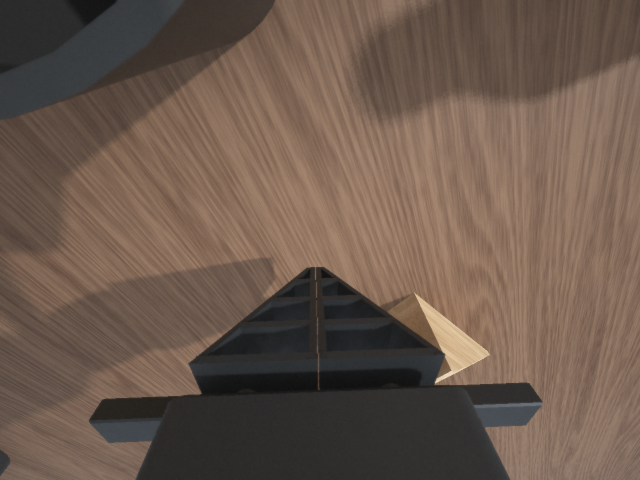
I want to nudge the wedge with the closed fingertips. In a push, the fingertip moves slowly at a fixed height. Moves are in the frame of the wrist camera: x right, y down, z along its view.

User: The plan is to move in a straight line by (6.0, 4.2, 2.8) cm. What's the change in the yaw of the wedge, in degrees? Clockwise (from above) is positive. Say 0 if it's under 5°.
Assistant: 0
